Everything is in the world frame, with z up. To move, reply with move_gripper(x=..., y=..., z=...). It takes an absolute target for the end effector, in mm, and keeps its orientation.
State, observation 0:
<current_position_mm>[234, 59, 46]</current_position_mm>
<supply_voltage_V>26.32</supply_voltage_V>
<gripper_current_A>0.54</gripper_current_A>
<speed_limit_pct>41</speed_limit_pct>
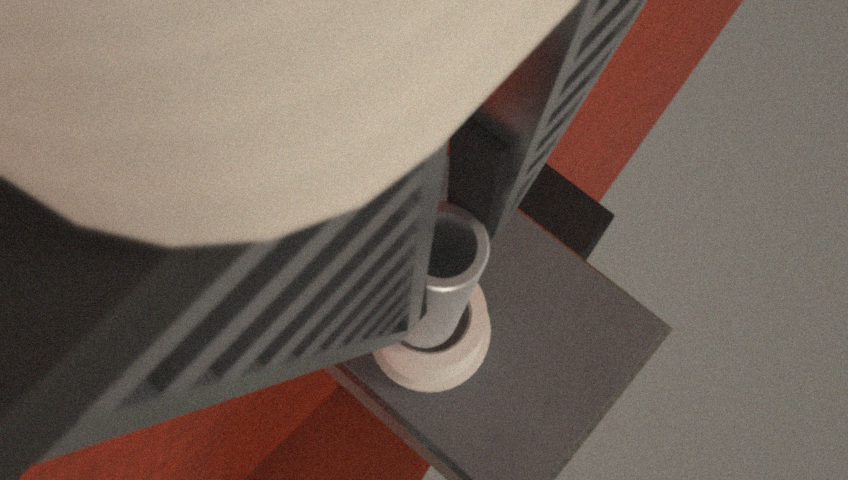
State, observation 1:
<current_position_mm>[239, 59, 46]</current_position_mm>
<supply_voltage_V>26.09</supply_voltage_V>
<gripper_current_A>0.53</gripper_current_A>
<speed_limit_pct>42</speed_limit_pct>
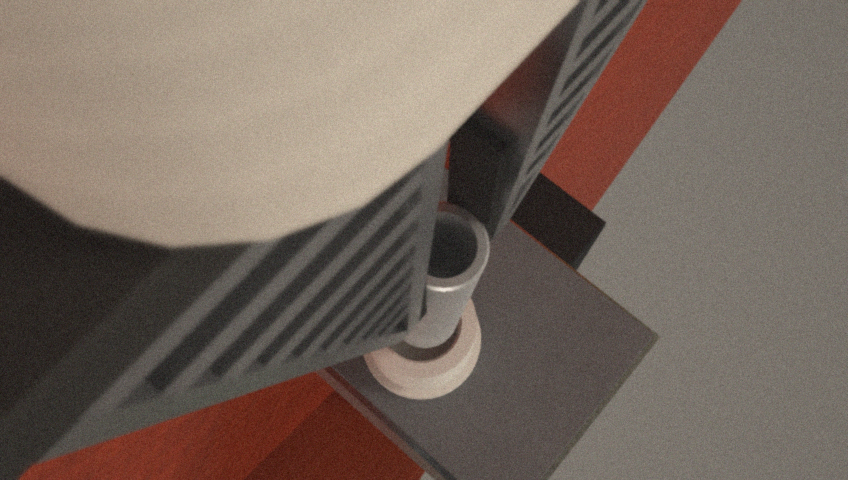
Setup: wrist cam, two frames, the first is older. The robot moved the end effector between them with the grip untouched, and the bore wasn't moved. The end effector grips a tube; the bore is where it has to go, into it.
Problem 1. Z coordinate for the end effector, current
46
